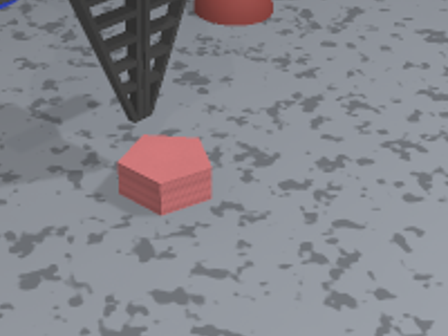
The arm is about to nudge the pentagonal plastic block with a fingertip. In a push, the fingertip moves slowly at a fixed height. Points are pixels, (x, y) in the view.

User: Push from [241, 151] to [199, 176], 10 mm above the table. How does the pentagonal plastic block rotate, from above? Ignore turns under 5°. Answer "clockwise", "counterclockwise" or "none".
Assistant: clockwise
